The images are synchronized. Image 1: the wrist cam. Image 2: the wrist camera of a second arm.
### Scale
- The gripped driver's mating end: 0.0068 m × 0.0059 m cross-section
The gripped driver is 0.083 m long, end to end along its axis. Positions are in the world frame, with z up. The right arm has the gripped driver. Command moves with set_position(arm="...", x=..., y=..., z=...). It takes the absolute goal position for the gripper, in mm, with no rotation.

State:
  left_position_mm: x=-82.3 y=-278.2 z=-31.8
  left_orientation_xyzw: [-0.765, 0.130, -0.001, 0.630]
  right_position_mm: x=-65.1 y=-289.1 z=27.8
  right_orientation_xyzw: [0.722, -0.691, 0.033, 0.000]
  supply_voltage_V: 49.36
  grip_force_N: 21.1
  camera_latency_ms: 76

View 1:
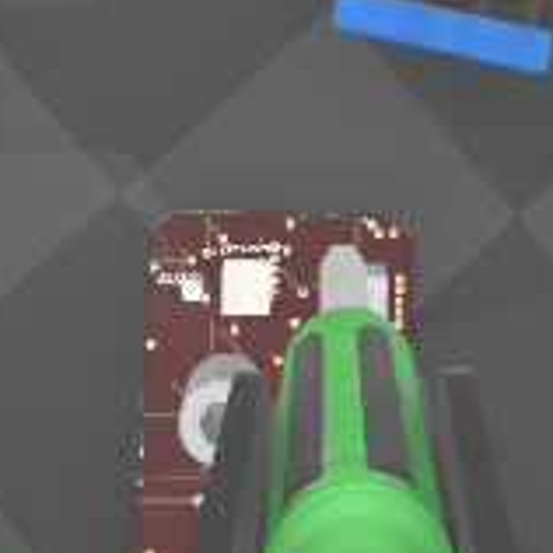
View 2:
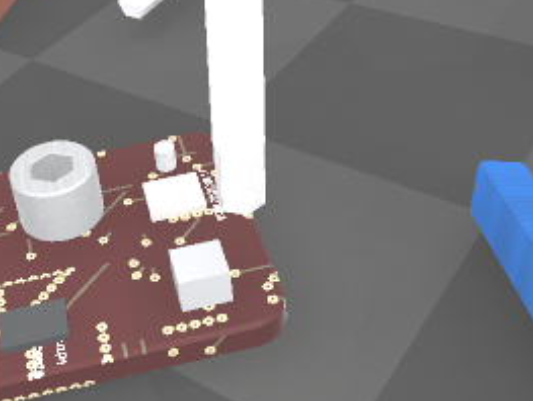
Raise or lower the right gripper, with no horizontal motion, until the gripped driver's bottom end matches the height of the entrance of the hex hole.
set_position(arm="right", x=-65.1, y=-289.1, z=26.6)

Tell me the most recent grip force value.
21.1 N

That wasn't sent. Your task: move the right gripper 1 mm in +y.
set_position(arm="right", x=-65.1, y=-288.1, z=27.8)
